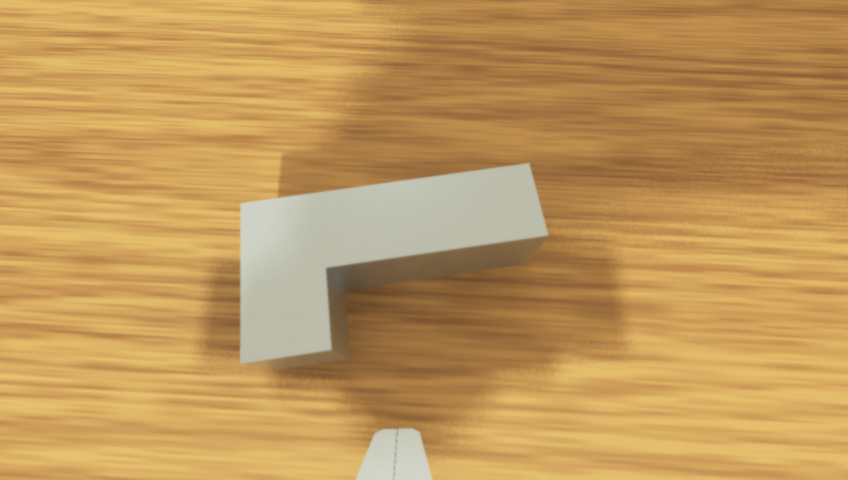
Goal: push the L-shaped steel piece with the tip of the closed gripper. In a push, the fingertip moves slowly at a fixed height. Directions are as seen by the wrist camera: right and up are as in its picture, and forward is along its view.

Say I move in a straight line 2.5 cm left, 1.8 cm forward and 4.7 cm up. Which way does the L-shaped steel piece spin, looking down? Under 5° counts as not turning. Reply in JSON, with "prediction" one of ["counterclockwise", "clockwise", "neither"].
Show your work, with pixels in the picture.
The push goes from (397, 433) to (322, 263).
In the picture, it goes mostly up.
The center of mass is at (376, 252). Projected to the push's height, it's at (380, 261).
The push's line passes left of the center of mass.
Pushing up, left of the center of mass, turns it clockwise.
Answer: {"prediction": "clockwise"}

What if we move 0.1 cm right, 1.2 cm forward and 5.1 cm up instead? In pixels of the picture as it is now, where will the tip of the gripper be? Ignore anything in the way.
(402, 249)
